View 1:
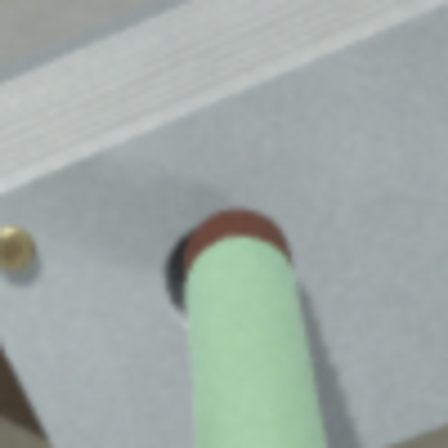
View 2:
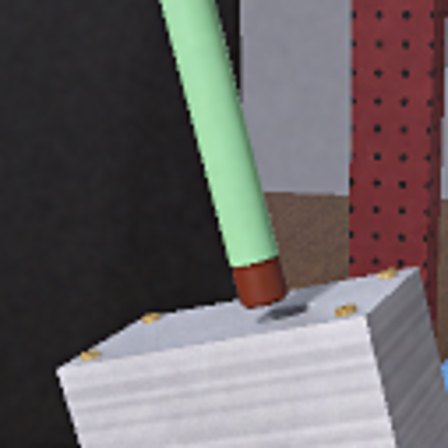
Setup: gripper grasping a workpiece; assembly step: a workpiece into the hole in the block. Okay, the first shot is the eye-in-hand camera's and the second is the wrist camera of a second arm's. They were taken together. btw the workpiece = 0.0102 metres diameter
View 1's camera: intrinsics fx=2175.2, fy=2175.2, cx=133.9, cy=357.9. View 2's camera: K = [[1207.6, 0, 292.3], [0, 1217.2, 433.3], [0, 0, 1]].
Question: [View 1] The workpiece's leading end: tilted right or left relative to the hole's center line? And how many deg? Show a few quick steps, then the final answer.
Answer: Leading end at [236, 254]
30 mm back along its center line: [252, 379]
If it were straight, that would be at [252, 378]
The difference has a component of 0.1 px right
At about 11.92 px/mm, that's 0.1 / 11.92 = 0.0 mm
Its tail end leans asin(0.0 / 30) = 0° that way
Answer: 0°
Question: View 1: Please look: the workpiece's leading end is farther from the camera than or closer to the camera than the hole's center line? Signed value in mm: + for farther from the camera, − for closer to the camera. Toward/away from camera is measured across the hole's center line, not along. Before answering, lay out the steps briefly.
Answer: View 1: leading end at [236, 254], hole at [227, 281]
View 2: leading end at [265, 302], hole at [285, 311]
Let g be the gap along the axis, d the offset away from view 1's camera, and s the offset to the right in view 1
s ≈ 1.2 mm
In view 1 it looks -2.5 mm out along the axis: 0.36 g + 0.93 d - 0.01 s = -2.5
In view 2 it looks 2.8 mm out along the axis: 0.98 g + 0.14 d + 0.12 s = 2.8
Solving: g = 3.3 mm, d = -3.9 mm
Answer: -3.9
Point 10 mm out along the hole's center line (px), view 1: [231, 319]
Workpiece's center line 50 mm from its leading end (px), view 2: [202, 56]
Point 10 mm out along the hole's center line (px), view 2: [273, 265]
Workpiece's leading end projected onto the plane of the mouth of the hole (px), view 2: [269, 318]
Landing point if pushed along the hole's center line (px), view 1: [235, 243]
